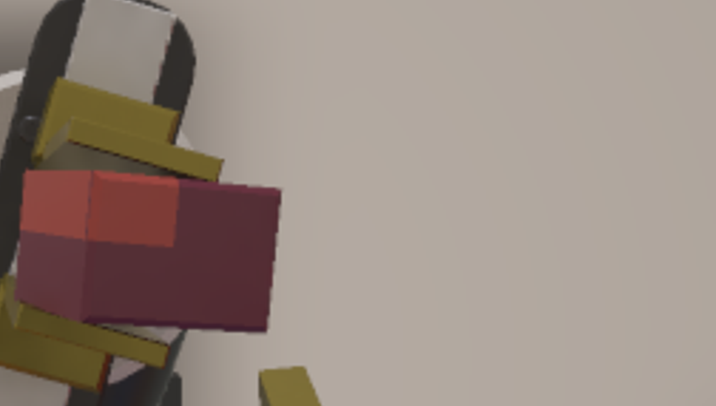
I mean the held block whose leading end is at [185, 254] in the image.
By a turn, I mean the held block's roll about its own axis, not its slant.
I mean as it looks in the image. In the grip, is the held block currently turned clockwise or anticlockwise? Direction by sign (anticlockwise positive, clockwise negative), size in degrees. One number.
11
